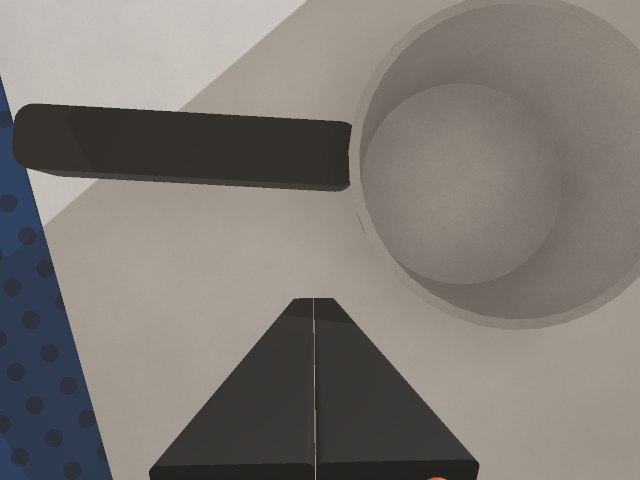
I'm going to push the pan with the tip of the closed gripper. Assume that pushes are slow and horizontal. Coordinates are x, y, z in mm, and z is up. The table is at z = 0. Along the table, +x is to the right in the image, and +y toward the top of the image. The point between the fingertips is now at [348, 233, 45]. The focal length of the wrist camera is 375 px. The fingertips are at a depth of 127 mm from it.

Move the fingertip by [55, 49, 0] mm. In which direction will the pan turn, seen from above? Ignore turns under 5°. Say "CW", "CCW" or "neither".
neither
